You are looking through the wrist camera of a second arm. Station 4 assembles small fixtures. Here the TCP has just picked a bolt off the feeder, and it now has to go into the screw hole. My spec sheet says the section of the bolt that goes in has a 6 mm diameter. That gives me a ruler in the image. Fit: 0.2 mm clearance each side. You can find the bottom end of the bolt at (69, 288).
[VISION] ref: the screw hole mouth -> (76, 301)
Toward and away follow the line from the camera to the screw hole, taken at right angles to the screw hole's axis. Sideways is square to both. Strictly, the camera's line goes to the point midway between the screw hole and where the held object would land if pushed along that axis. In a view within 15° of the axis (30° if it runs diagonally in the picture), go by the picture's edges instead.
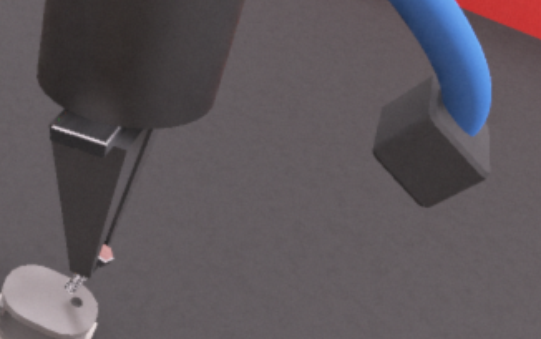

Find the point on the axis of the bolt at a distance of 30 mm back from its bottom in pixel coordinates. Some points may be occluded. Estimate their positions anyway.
(101, 254)
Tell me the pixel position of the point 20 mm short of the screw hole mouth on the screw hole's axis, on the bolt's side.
(89, 274)
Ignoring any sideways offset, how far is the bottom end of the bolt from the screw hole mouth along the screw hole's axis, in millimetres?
5.8 mm
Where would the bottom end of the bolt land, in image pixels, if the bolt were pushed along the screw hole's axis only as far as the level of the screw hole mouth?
(66, 295)
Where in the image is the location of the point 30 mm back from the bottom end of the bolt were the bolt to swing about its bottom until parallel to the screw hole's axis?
(87, 245)
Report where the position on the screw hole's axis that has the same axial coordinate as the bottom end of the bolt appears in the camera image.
(80, 294)
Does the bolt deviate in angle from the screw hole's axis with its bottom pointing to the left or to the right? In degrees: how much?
left, 13.5°
